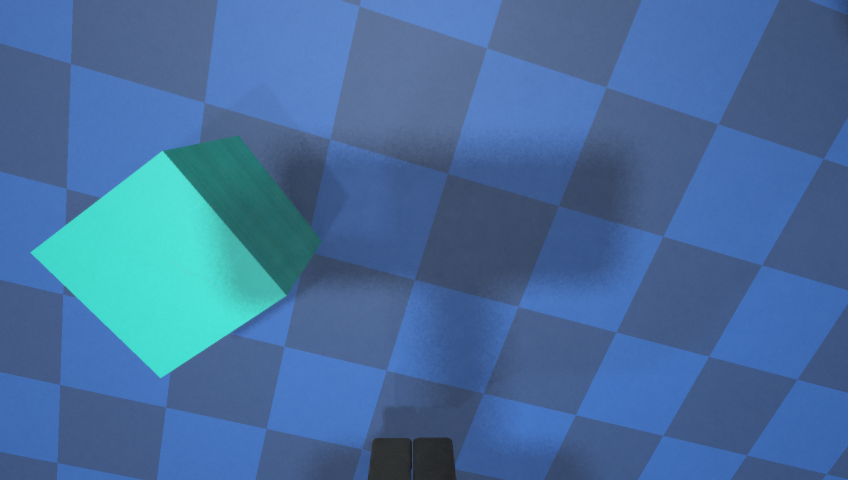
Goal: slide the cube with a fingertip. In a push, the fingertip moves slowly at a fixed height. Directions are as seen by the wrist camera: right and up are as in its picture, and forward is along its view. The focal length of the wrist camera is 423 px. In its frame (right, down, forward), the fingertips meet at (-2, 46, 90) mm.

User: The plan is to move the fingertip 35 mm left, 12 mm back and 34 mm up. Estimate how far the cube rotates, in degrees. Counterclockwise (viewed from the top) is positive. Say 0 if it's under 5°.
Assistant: -28
